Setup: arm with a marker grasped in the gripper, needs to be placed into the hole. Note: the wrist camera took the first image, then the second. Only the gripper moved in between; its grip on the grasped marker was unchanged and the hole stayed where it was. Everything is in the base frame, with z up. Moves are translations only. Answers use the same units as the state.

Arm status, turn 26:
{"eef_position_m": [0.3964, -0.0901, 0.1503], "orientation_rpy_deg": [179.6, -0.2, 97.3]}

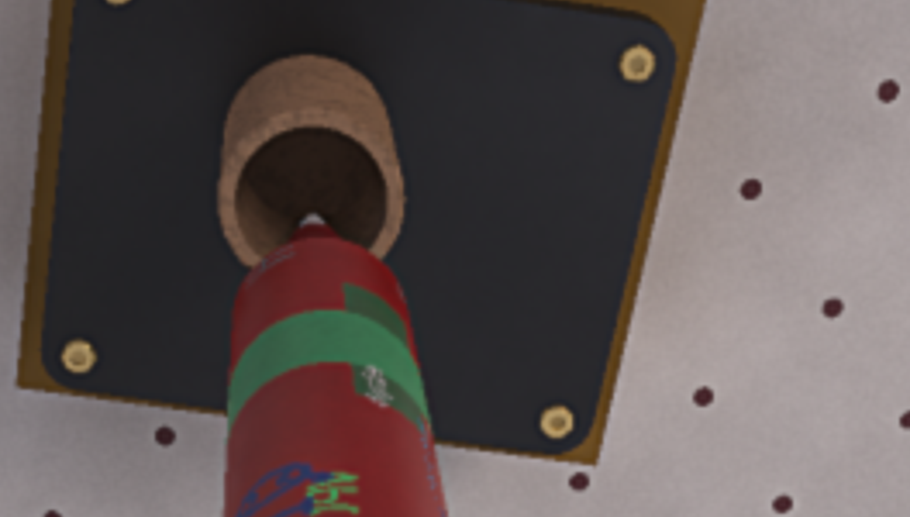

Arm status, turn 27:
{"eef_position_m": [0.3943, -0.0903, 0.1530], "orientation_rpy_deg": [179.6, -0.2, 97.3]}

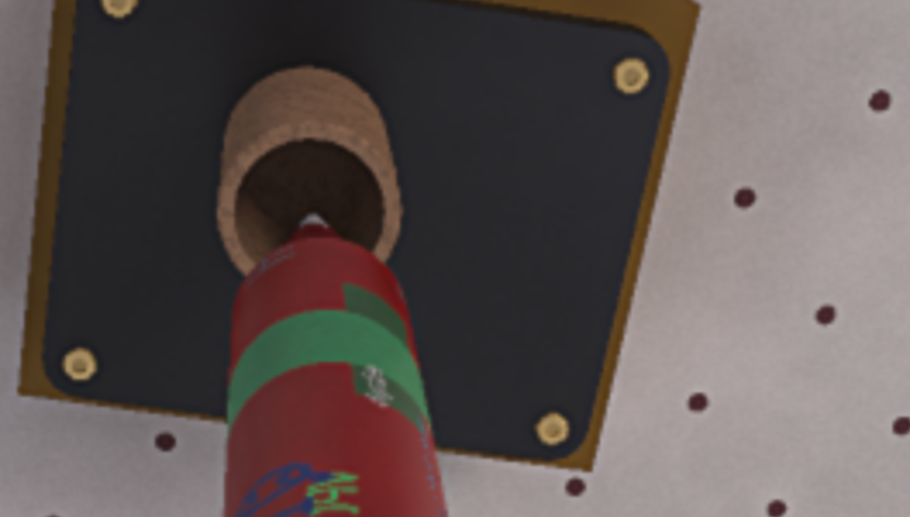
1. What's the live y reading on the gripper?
-0.0903 m

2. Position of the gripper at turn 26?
[0.3964, -0.0901, 0.1503]
